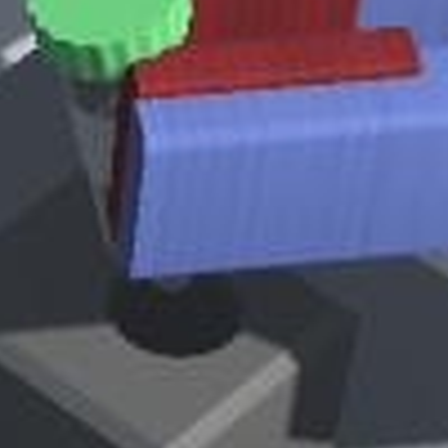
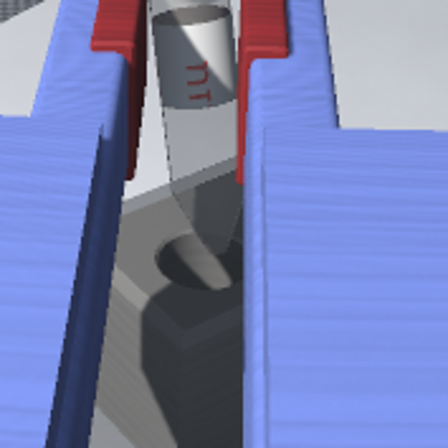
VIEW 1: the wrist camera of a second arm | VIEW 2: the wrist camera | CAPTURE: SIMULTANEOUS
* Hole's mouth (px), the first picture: [175, 303]
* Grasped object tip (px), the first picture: [174, 280]
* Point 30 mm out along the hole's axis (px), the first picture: [203, 100]
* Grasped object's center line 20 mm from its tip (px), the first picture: [150, 175]
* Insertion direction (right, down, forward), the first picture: [0.02, 0.62, 0.78]
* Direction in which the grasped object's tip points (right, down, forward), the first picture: [0.25, 0.46, 0.85]
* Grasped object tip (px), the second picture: [217, 250]
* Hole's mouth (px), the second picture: [204, 257]
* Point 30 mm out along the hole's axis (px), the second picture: [211, 97]
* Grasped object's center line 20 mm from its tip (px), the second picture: [204, 131]
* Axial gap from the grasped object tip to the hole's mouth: 1.7 mm
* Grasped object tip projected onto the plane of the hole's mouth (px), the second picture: [216, 259]
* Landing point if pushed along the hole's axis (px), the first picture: [173, 290]
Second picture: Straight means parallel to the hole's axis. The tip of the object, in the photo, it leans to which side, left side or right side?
right
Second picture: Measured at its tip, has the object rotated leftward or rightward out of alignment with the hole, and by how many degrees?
Rightward, 8°
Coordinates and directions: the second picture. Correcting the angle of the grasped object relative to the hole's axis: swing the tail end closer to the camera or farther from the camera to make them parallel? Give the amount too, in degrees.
15° closer
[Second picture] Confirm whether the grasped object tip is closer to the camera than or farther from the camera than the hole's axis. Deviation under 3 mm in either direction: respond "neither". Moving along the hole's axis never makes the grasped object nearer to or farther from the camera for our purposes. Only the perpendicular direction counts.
neither
